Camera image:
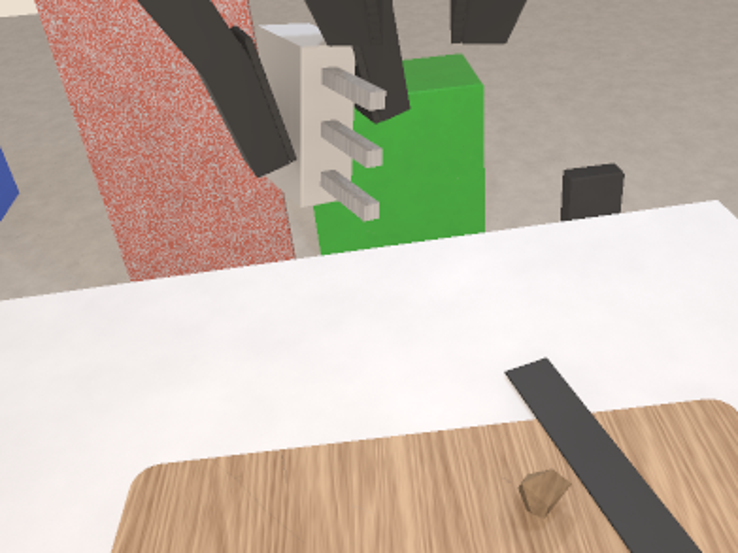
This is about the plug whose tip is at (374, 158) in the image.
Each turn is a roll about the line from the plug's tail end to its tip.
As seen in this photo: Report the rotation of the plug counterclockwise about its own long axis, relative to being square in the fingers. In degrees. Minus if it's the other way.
-19

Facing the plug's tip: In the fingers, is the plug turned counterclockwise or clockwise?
clockwise
